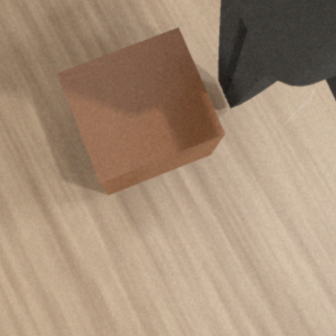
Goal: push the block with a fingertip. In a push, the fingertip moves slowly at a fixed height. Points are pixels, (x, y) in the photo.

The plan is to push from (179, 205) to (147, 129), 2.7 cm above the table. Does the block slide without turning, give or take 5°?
Yes.
